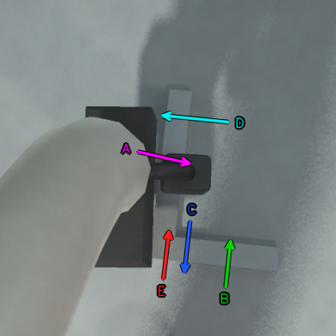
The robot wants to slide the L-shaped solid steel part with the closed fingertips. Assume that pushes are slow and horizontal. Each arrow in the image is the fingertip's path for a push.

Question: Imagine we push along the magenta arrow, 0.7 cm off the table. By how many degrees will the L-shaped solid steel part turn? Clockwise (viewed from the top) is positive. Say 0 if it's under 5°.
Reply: 18
